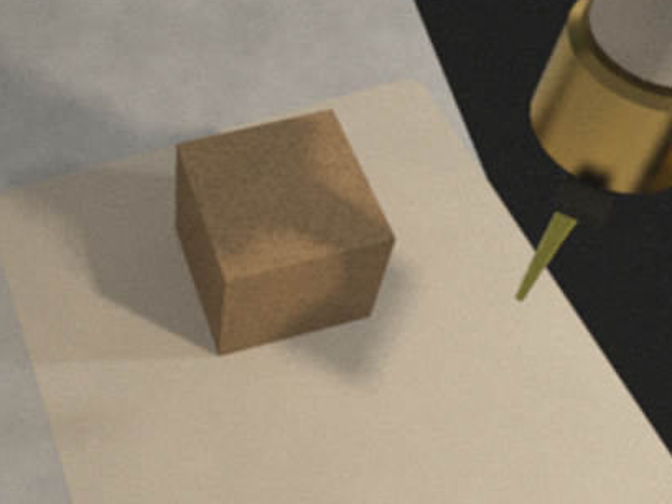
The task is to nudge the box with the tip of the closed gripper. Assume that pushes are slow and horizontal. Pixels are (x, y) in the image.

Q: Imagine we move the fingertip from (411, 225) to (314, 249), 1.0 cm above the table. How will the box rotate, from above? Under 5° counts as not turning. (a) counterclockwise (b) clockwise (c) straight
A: c
